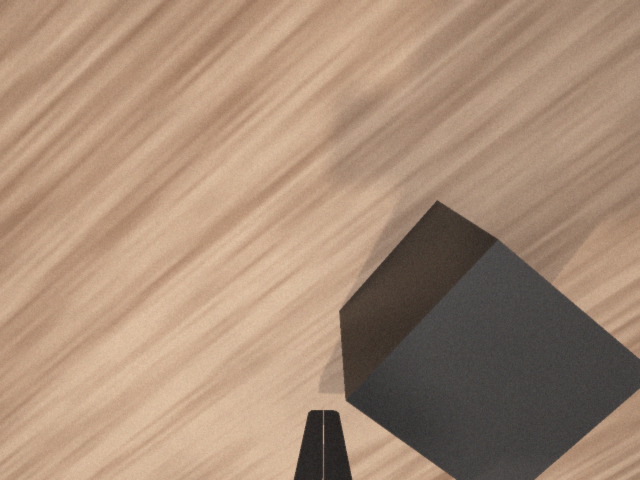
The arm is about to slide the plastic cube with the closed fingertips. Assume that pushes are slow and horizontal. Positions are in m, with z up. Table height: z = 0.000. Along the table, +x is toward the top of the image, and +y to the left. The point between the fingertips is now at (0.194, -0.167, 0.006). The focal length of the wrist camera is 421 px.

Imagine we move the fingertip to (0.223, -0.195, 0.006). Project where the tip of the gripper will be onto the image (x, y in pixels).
(419, 329)

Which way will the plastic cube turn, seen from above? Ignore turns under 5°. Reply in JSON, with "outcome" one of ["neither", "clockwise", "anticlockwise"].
{"outcome": "neither"}
